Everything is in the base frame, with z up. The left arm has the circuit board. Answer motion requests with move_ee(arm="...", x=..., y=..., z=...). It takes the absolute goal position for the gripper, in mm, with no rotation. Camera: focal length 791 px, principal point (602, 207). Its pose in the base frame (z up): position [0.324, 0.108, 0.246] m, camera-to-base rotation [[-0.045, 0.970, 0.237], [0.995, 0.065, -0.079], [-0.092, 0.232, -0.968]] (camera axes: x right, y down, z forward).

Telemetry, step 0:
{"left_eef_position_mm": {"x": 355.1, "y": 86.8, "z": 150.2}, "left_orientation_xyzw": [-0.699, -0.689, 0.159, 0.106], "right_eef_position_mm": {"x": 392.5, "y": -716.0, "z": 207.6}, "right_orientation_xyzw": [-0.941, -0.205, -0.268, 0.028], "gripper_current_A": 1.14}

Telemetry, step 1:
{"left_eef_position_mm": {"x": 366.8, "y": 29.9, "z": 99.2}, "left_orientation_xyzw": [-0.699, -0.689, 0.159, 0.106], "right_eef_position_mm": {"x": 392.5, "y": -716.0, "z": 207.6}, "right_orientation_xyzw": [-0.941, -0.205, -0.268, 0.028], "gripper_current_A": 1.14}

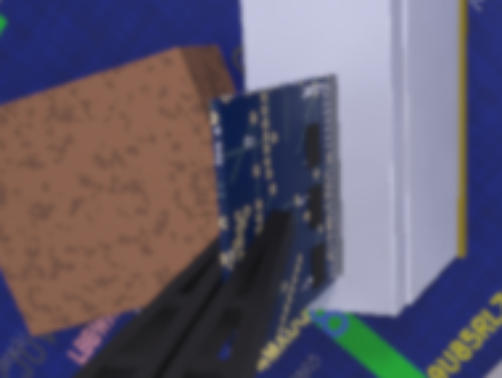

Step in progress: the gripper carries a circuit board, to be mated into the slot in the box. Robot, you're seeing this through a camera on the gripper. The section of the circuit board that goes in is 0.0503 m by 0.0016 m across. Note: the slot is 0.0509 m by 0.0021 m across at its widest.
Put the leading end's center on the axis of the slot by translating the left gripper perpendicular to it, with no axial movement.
move_ee(arm="left", x=367.0, y=30.0, z=99.2)
